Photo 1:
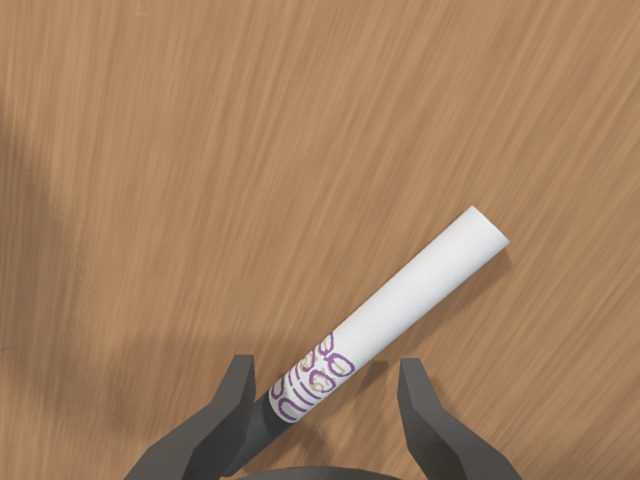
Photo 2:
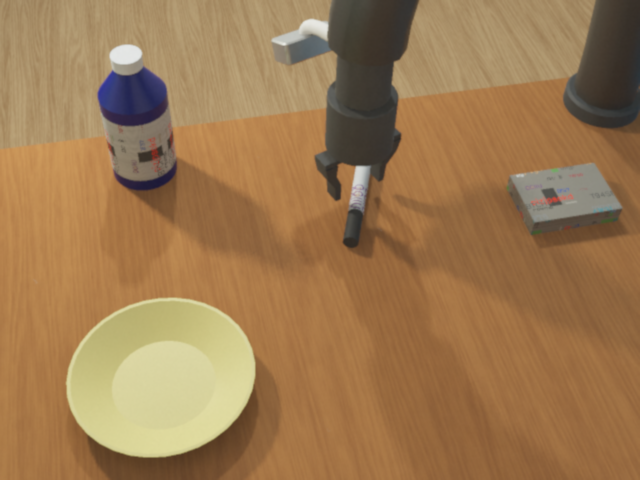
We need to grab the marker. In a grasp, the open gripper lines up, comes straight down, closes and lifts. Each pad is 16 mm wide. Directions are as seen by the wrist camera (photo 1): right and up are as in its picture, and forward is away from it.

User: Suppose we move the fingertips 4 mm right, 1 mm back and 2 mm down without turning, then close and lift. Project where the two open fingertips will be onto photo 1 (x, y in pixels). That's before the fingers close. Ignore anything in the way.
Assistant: (267, 381) and (412, 384)

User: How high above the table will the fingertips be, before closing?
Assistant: 22 mm

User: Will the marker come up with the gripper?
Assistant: No.

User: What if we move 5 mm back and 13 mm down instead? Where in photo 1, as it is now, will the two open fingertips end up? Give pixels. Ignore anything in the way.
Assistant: (252, 421) and (401, 425)

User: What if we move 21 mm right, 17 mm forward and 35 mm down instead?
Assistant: (318, 452) and (445, 455)

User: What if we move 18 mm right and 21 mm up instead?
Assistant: (309, 313) and (453, 315)

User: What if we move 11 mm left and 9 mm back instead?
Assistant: (214, 384) and (368, 388)
